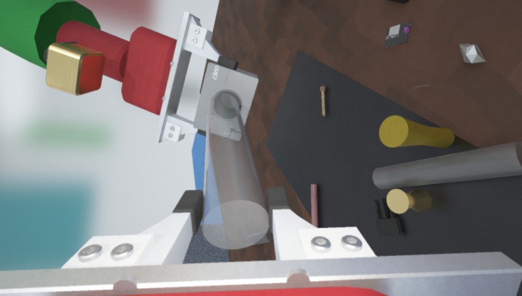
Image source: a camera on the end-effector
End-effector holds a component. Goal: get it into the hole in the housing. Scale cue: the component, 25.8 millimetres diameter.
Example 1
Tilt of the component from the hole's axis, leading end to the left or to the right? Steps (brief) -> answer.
Leading end at (223, 107)
50 mm back along its center line: (226, 133)
If it were straight, that would be at (214, 121)
The difference has a component of 11.0 px to the right
At about 1.52 px/mm, that's 11.0 / 1.52 = 7.2 mm
Its rear end leans asin(7.2 / 50) = 8° that way, so its leading end points to the left
=> Left
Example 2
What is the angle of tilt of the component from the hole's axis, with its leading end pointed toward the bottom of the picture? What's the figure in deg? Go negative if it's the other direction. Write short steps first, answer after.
Leading end at (223, 107)
50 mm back along its center line: (226, 133)
If it were straight, that would be at (214, 121)
The difference has a component of 12.6 px toward the bottom of the picture
At about 1.48 px/mm, that's 12.6 / 1.48 = 8.5 mm
Its rear end leans asin(8.5 / 50) = 10° that way, so its leading end points toward the top of the picture
=> -10
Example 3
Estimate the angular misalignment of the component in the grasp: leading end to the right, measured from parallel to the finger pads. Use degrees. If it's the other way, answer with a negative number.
-8
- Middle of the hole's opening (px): (227, 105)
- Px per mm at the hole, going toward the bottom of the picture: 1.1
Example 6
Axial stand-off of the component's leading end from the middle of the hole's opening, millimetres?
Unclear when looking along the axis: about 19 to 43 mm. A side view would settle it.
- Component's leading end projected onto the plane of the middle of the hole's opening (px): (226, 103)
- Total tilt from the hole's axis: 13 deg
